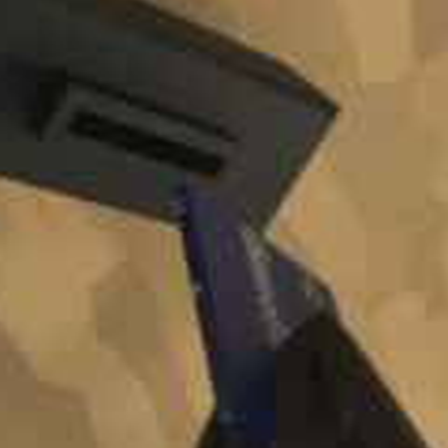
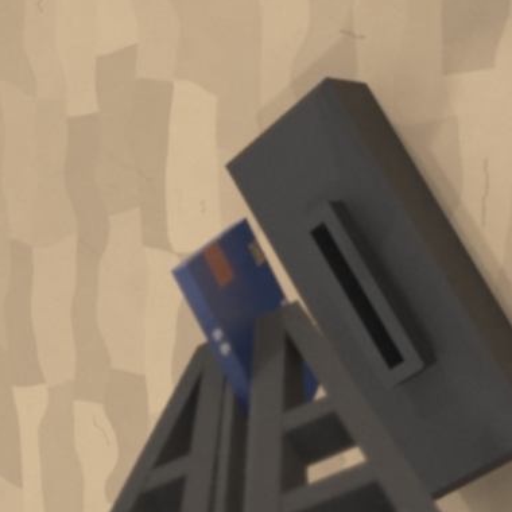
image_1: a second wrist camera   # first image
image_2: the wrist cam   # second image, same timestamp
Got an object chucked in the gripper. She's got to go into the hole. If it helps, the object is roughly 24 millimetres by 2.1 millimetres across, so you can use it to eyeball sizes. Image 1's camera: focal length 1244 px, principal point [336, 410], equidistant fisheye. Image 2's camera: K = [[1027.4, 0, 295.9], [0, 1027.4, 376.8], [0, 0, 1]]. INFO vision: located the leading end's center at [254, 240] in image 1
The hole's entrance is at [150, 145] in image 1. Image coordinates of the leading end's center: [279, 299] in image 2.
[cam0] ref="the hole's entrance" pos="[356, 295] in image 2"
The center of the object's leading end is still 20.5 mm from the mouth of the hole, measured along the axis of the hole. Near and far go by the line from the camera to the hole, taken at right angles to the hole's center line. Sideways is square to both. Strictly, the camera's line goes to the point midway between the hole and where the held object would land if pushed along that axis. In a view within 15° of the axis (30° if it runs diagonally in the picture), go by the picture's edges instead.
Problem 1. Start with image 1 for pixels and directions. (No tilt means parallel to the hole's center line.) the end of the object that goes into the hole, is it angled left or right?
right

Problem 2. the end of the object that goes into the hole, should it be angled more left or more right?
left

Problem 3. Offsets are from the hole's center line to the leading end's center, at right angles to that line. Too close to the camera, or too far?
Too far.

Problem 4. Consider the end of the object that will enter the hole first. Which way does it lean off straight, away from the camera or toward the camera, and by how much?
Away from the camera, 12°

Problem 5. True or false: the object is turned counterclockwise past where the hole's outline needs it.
False

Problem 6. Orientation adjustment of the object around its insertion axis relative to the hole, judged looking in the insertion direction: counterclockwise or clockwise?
counterclockwise

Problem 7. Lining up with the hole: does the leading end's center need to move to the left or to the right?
left

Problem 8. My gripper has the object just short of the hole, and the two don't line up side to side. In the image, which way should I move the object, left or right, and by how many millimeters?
Left, 1 mm
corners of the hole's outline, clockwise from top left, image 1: [77, 107], [229, 159], [216, 180], [63, 131]
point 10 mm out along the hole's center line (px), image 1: [193, 188]
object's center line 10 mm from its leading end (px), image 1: [271, 302]
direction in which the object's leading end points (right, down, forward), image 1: [-0.22, -0.74, 0.64]
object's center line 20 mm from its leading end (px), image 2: [251, 337]
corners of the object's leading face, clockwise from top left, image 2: [232, 223], [246, 216], [325, 373], [311, 378]
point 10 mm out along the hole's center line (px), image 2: [324, 302]
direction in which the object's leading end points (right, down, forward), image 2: [0.15, -0.30, 0.94]
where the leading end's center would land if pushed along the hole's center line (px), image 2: [350, 284]
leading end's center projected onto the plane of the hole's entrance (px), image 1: [162, 149]

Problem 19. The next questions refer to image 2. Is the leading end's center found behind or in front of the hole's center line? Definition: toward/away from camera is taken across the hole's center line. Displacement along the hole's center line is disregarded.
behind
